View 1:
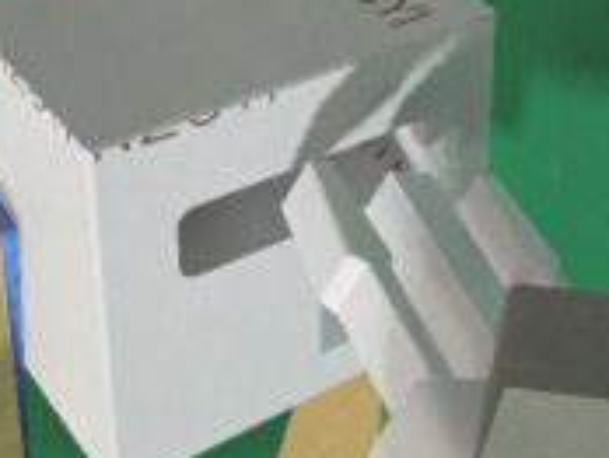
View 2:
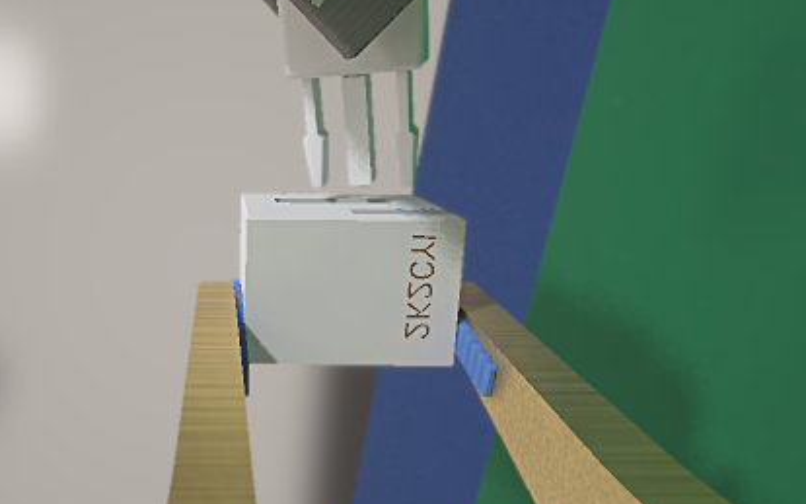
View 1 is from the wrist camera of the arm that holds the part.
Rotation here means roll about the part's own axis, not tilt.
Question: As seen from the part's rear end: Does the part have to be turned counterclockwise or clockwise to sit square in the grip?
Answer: Counterclockwise
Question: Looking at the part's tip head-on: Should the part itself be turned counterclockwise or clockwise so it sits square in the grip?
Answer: Clockwise
